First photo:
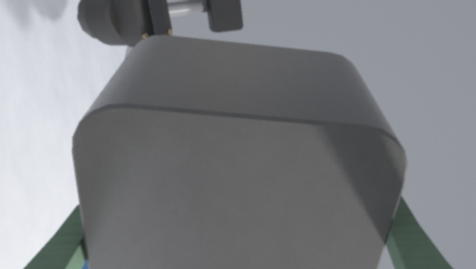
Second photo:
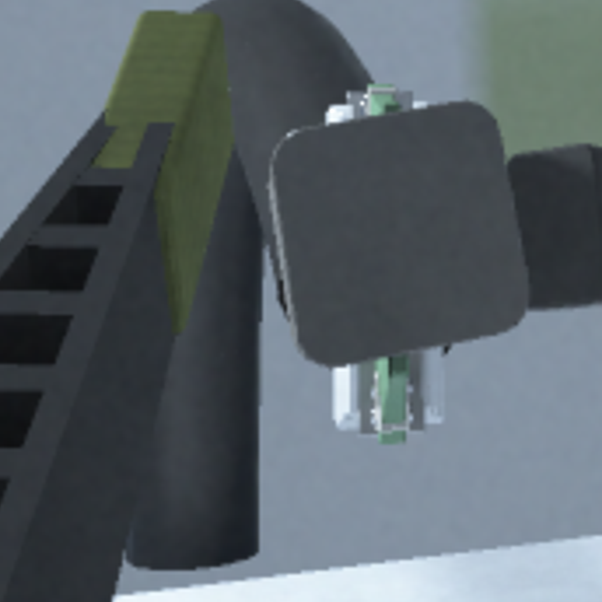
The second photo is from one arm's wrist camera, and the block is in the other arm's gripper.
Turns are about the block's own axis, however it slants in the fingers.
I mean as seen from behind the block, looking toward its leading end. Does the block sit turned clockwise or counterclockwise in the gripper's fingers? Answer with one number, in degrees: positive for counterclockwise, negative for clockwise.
-8
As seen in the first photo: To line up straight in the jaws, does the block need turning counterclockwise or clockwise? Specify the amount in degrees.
counterclockwise, 8°
